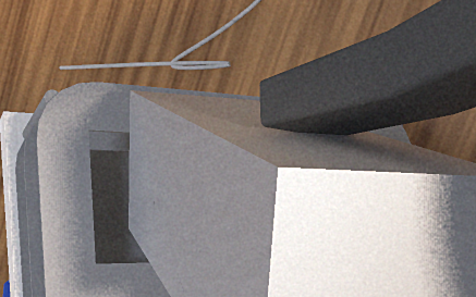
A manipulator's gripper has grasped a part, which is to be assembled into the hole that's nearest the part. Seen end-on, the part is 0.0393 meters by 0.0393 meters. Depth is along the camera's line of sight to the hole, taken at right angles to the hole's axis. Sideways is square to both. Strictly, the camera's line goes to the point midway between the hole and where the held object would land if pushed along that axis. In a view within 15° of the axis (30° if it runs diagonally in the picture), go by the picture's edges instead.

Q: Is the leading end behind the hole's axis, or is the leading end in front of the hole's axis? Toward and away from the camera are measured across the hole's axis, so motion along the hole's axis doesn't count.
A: Behind
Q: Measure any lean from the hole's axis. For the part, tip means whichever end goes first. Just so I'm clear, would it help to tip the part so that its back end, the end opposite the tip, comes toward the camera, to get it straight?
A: No
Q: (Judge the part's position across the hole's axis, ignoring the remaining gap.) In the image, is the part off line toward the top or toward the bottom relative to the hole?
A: Toward the top
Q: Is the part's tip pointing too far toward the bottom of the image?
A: No
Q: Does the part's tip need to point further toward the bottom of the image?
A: Yes
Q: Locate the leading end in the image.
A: (196, 164)
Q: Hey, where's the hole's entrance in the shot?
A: (157, 198)
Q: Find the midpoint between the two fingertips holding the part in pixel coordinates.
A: (303, 254)
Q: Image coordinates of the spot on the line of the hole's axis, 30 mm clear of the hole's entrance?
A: (186, 188)
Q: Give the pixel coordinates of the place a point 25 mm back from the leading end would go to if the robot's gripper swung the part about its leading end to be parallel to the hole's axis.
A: (226, 151)
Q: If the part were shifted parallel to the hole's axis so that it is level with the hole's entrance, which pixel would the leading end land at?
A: (178, 172)
